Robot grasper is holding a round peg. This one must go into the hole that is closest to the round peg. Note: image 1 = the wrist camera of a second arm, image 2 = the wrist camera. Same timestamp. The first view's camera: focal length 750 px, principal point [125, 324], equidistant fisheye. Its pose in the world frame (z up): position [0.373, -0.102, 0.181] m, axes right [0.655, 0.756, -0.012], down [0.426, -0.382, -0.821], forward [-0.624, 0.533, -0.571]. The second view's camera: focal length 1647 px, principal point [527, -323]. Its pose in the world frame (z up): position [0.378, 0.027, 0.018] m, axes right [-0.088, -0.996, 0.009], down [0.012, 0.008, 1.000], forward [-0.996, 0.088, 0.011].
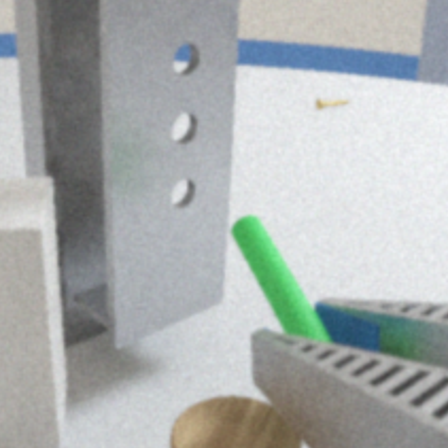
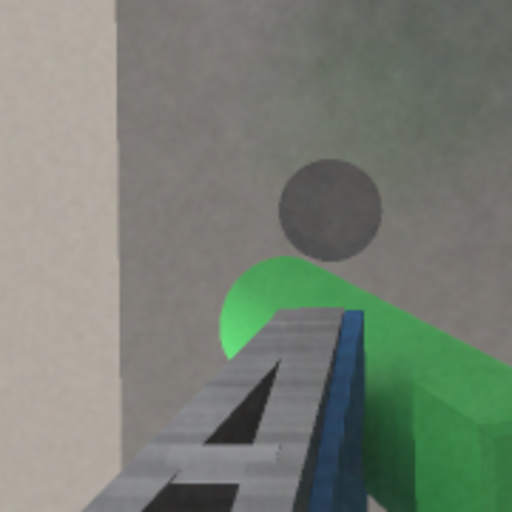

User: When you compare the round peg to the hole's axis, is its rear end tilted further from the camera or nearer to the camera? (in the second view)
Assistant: nearer
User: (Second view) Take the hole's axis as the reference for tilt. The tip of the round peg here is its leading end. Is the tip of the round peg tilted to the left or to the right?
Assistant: The tip is tilted to the left.
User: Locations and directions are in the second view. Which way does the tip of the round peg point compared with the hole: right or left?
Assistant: Left
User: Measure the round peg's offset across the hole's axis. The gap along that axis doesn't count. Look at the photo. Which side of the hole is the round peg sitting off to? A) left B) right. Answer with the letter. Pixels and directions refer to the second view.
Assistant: A
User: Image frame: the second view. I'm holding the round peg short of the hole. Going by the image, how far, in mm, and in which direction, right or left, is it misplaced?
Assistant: 1.2 mm, left
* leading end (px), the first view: [244, 224]
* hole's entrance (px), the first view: [183, 193]
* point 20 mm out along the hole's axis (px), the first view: [223, 215]
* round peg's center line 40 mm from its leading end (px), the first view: [295, 315]
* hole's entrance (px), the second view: [330, 210]
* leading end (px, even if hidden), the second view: [277, 317]
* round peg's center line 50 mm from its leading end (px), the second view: [462, 449]
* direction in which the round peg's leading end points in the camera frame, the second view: [-0.35, 0.20, 0.91]
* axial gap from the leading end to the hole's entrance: 28.2 mm
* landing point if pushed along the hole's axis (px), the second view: [318, 207]
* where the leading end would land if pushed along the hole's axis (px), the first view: [186, 193]
